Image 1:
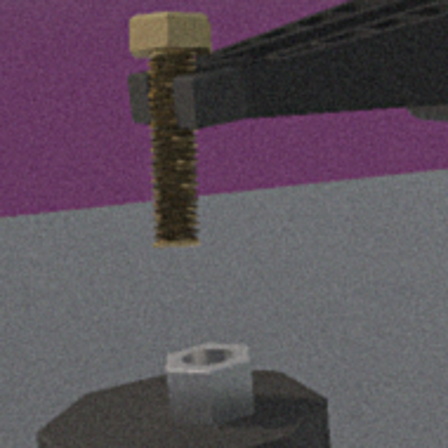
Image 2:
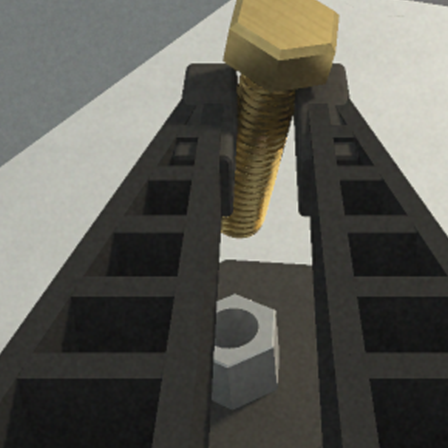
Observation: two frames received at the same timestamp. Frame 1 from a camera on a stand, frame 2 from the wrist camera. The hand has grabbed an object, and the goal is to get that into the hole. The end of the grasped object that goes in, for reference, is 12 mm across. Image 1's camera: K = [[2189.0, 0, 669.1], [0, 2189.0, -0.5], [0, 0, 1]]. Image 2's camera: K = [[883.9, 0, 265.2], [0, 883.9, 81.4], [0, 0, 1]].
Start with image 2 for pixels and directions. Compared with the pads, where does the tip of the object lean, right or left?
left
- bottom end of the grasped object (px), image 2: (236, 217)
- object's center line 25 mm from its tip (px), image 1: (173, 143)
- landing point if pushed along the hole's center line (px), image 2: (246, 314)
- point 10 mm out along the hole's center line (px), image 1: (204, 317)
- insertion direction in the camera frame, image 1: [0.05, 0.98, 0.17]
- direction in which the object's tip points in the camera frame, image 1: [0.06, 0.98, -0.16]
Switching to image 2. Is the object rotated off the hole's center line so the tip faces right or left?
left
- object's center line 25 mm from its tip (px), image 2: (256, 138)
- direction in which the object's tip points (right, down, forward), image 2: [-0.18, 0.73, 0.66]
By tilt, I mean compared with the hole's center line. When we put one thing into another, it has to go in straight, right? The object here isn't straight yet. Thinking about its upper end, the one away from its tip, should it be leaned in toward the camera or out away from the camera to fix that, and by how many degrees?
Out away from the camera, 14 degrees.
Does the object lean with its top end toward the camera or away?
toward
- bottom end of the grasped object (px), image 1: (176, 246)
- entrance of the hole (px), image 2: (231, 327)
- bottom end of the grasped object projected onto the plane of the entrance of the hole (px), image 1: (186, 358)
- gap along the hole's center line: 2.83 cm
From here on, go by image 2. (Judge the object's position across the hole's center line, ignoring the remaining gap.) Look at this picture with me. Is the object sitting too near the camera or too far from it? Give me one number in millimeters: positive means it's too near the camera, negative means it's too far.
-3.5 mm
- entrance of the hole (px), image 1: (208, 356)
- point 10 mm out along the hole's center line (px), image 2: (227, 294)
